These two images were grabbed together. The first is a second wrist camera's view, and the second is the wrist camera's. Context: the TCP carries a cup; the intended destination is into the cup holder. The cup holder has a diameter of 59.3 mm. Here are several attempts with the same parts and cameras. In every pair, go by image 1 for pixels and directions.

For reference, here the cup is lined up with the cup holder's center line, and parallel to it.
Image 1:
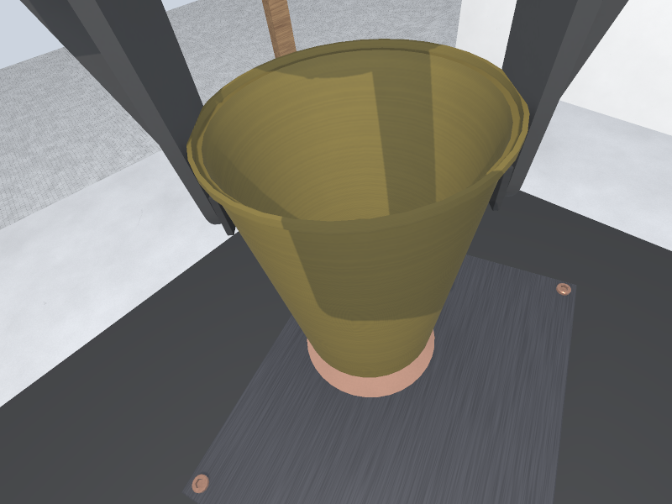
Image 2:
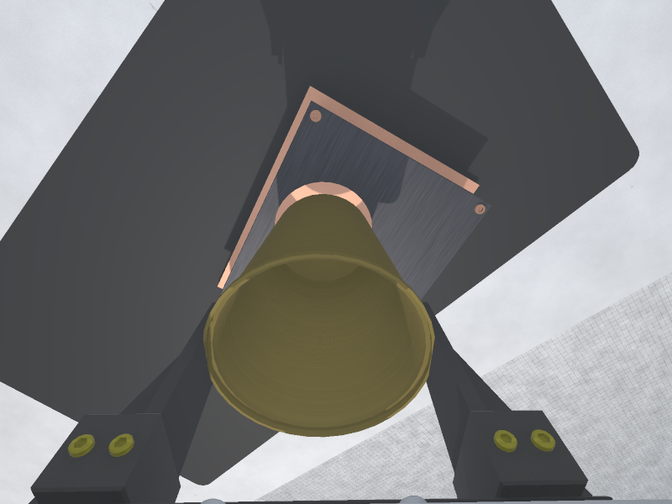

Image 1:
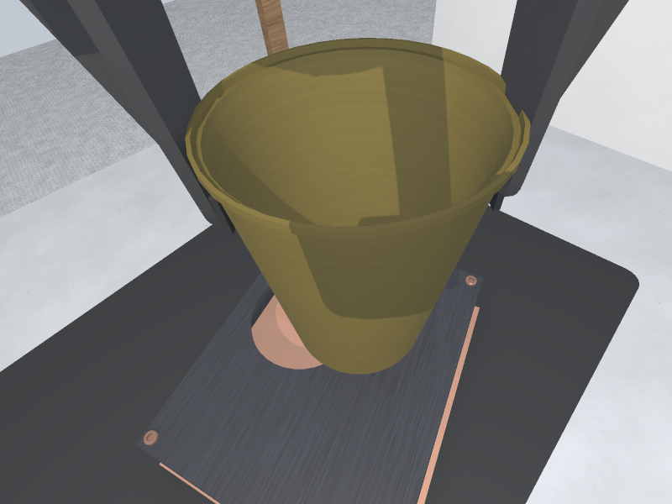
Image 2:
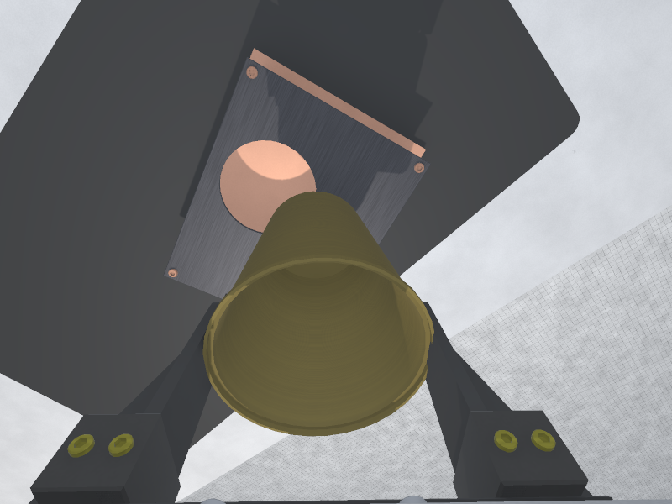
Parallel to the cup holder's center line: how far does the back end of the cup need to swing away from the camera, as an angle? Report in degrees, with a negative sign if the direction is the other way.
1
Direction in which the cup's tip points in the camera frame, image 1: [0.06, 0.62, 0.79]
